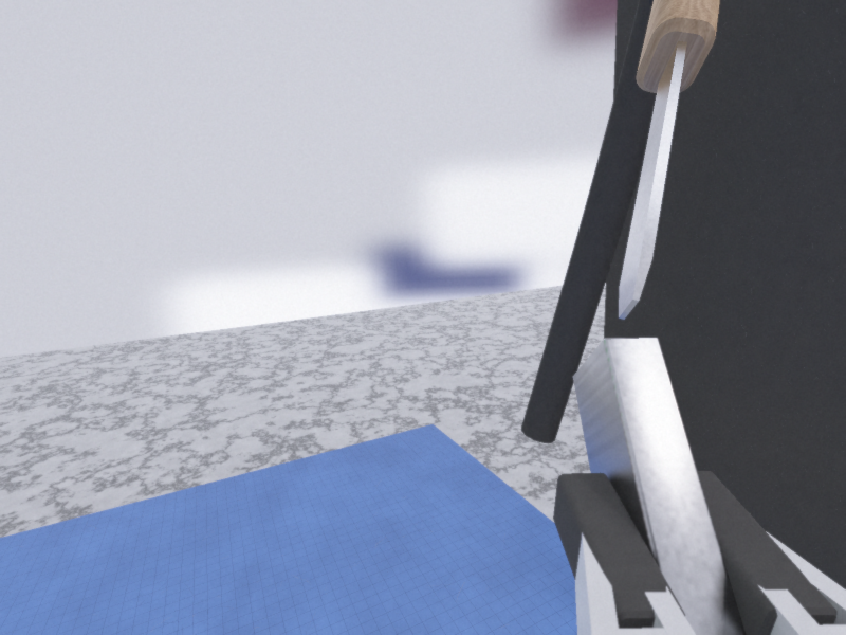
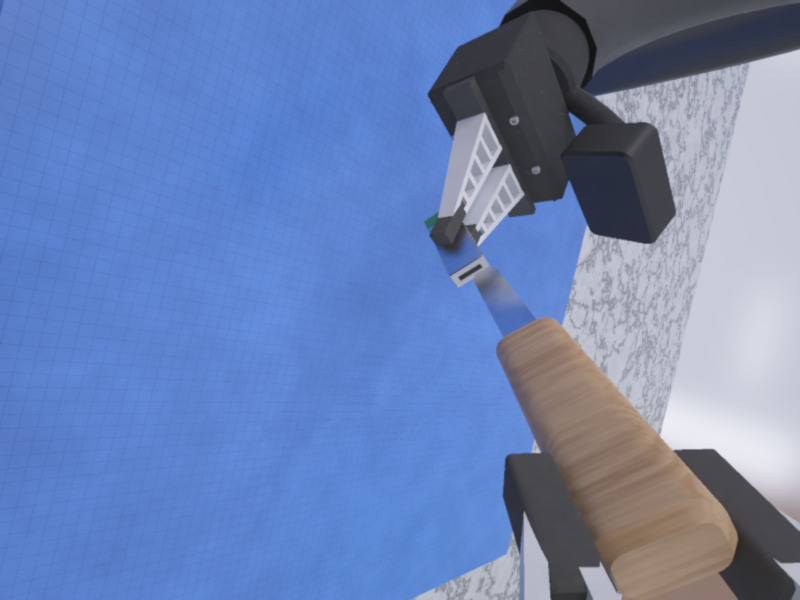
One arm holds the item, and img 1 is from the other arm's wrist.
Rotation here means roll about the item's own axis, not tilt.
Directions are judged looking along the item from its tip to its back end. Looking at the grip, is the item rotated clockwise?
yes

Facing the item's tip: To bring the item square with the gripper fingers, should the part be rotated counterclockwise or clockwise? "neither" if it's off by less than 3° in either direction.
counterclockwise

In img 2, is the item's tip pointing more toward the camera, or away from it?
away
